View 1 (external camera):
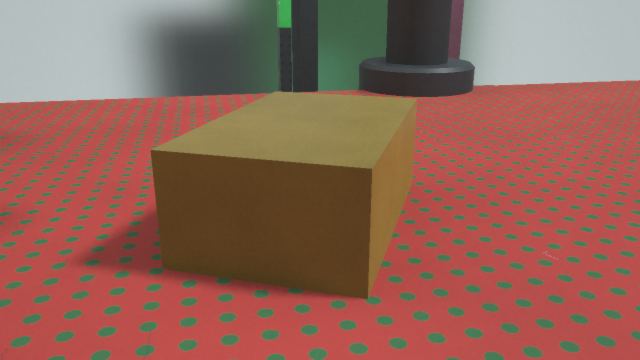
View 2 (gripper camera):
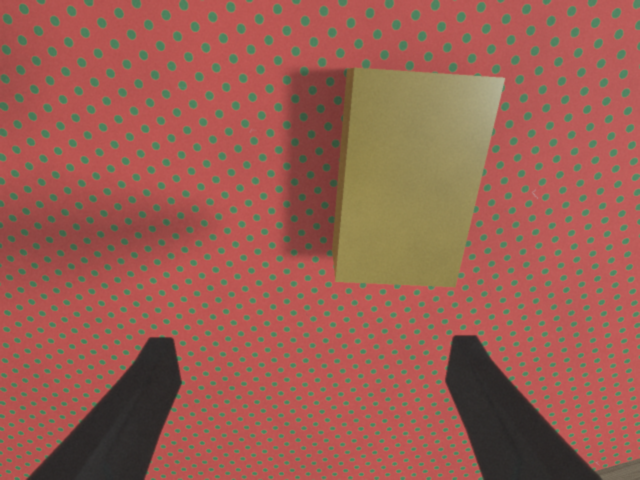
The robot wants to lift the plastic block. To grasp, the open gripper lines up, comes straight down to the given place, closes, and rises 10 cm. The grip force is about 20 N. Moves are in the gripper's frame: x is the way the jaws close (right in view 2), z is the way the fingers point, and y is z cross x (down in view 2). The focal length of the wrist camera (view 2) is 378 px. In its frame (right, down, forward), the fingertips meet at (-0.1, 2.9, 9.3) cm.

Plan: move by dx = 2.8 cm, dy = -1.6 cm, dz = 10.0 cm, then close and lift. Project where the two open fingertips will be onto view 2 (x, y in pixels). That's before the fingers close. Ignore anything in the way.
(303, 184) and (443, 184)

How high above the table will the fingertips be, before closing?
1.2 cm

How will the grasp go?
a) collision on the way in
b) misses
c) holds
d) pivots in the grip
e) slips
a
